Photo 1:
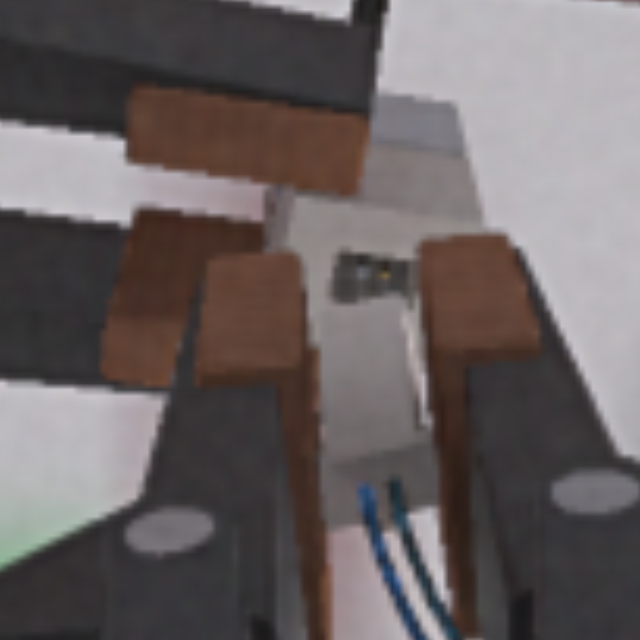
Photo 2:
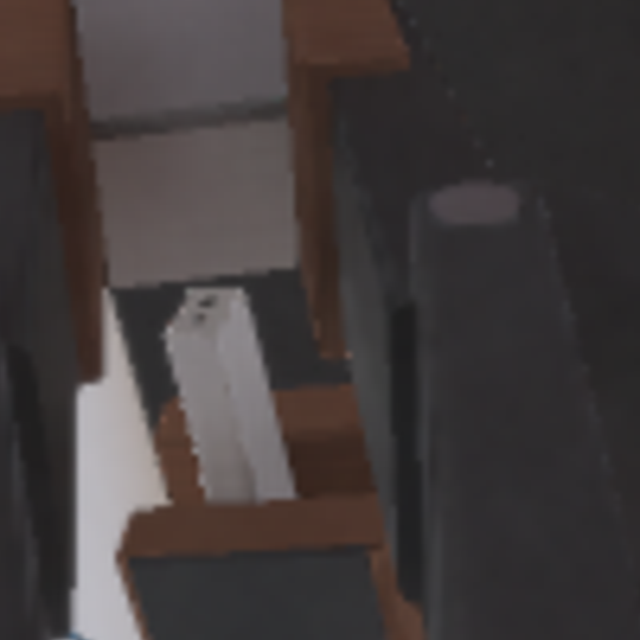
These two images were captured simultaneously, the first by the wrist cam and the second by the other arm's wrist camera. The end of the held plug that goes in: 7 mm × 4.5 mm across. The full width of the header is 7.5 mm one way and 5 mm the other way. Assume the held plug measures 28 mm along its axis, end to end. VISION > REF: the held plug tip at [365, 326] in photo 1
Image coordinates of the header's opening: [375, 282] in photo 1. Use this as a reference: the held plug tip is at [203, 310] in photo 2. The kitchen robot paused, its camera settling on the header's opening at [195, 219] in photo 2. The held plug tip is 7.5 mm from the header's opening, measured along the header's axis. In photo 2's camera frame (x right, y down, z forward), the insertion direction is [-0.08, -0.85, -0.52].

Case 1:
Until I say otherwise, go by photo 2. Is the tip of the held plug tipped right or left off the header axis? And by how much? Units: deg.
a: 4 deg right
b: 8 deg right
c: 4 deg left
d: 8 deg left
d

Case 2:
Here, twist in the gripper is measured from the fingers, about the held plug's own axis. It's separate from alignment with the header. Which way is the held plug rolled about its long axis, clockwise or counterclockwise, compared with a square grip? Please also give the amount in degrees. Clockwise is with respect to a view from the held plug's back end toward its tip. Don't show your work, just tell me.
counterclockwise, 9 deg

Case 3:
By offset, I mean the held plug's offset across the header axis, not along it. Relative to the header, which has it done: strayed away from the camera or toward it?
toward

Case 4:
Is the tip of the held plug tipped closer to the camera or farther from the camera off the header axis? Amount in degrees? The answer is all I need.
farther, 3 deg

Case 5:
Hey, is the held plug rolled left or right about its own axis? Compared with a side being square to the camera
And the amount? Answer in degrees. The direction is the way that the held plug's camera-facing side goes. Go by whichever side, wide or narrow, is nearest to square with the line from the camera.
Can't tell exactly from this view: somewhere between 38 deg left and 7 deg left. A closer look or another angle would help.

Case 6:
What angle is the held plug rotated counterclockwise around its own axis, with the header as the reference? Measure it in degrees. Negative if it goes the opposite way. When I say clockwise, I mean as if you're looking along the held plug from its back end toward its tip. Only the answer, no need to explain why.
25
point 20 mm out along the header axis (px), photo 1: [393, 412]
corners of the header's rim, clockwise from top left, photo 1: [337, 249], [425, 262], [412, 313], [326, 301]
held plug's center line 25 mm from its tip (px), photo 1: [377, 465]
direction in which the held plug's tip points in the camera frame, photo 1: [-0.03, -0.46, 0.89]
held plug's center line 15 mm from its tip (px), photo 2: [244, 462]
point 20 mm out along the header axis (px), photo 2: [215, 426]
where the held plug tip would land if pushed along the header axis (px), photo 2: [195, 228]
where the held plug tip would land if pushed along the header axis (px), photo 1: [359, 280]
